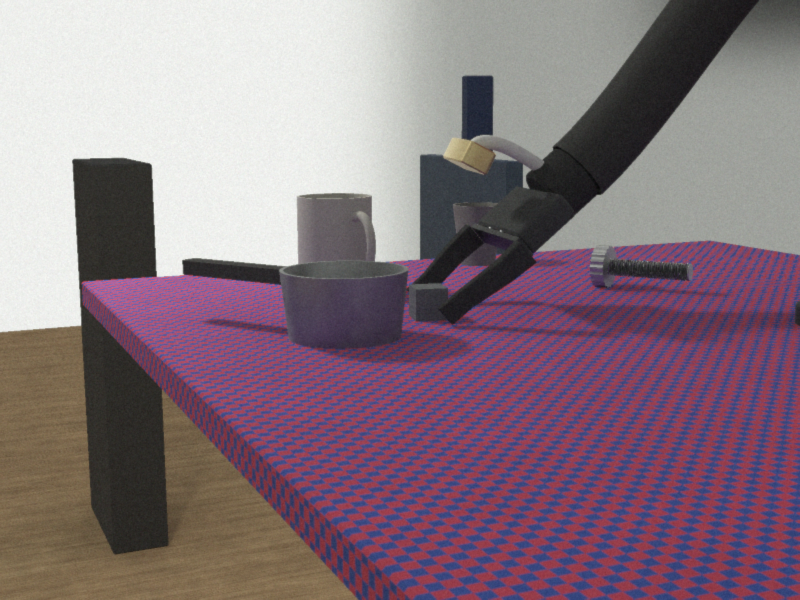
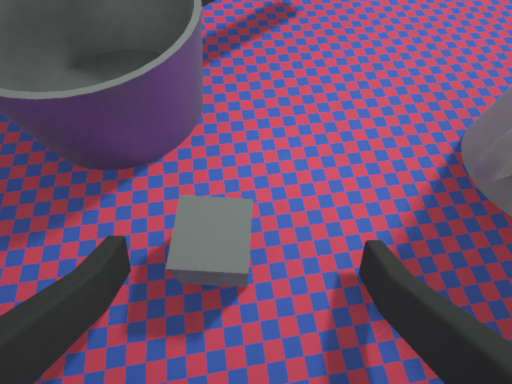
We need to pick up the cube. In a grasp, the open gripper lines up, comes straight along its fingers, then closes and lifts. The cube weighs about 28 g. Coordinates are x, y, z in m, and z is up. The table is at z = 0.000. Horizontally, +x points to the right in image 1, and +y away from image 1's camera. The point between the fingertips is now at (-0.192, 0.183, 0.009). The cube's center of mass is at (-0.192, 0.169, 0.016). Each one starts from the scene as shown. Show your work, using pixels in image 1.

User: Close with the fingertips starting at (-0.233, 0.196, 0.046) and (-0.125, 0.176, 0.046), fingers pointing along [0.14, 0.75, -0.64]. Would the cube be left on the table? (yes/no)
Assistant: Open fingertips: (387, 267) and (496, 269)
Their height above the table: 0.046 m
Way in: clear.
Between the pads: nothing. They close 0.009 m to the side of it.
Answer: yes

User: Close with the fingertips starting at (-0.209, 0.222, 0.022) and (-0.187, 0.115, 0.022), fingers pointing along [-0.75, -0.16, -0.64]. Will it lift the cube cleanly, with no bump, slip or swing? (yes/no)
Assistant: Open fingertips: (410, 287) and (435, 305)
Their height above the table: 0.022 m
Way in: clear.
The fingers overlap it by 0.022 m from their tips.
Width at the pads: 0.030 m
Once gripped, the pads press on it head-on.
Weight: about 28 g
Center of mass: (428, 302)
The pads can hold that.
Answer: yes

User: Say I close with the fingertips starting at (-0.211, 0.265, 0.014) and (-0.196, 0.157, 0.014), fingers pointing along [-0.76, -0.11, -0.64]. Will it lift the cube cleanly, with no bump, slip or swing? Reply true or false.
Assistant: Open fingertips: (408, 288) and (424, 306)
Their height above the table: 0.014 m
Way in: a finger hits the cube at (447, 288).
Answer: false

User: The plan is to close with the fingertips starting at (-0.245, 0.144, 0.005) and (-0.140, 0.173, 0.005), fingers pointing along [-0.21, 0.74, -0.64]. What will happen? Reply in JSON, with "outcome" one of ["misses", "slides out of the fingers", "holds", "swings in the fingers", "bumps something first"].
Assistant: Open fingertips: (373, 317) and (481, 311)
Their height above the table: 0.005 m
Way in: a finger hits the pan at (379, 288).
Answer: {"outcome": "bumps something first"}

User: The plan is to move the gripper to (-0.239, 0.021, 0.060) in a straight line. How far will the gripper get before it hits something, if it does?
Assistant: Path of the gripper's tip: (428, 306) to (377, 281)
Height above the table: 0.009 m to 0.060 m
After 0.064 m, a finger hits the cube at (409, 284).
Answer: About 0.064 m
